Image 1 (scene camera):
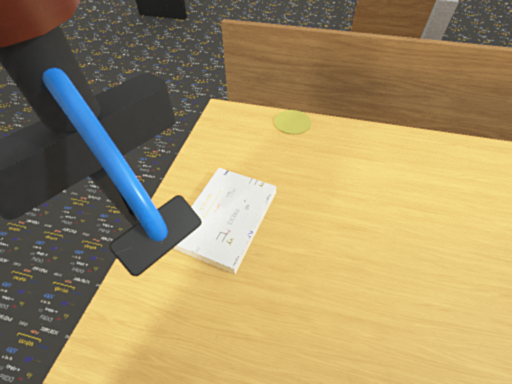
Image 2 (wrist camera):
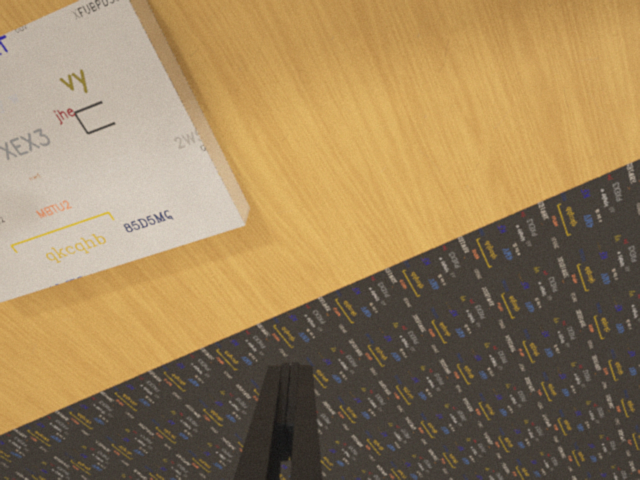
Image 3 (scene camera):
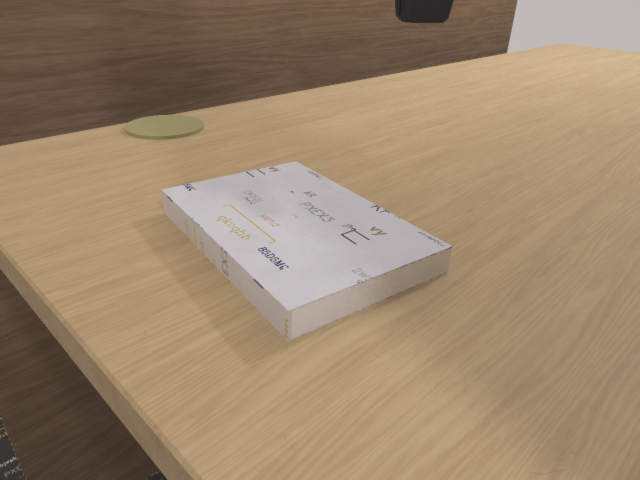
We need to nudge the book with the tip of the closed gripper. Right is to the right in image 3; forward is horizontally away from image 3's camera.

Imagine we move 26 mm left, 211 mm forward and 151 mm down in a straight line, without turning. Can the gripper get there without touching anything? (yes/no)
no
